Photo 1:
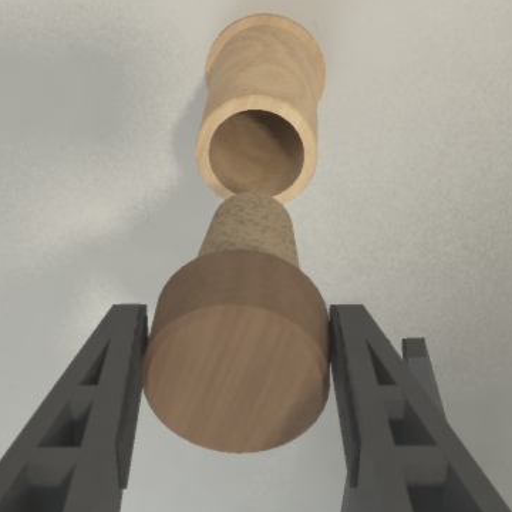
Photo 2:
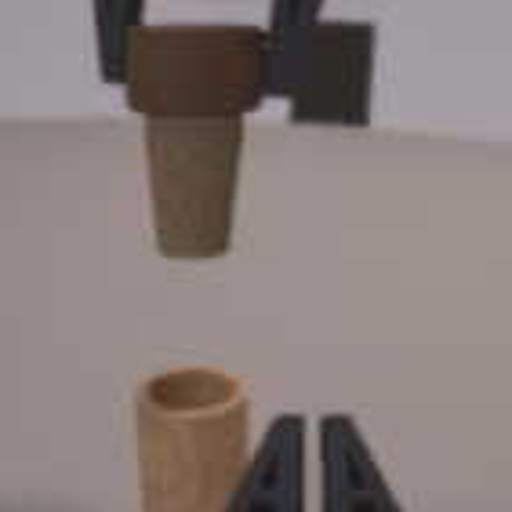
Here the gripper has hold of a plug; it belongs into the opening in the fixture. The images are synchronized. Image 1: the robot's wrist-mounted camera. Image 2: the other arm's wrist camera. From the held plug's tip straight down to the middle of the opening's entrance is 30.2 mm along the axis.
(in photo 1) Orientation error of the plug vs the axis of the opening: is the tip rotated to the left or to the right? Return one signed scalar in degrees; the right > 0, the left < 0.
0.0
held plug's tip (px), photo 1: (252, 228)
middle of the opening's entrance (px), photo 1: (256, 155)
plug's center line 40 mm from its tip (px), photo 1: (236, 372)
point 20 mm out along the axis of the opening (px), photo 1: (251, 202)
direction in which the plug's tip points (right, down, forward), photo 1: [0.04, -0.60, 0.80]
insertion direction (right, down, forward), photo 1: [0.04, -0.60, 0.80]
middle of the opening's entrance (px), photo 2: (191, 389)
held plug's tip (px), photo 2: (193, 249)
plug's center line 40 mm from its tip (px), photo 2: (195, 42)
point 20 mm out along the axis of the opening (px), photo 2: (190, 298)
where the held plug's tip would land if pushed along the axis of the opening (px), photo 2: (195, 389)
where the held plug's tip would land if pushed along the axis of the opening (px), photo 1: (260, 154)
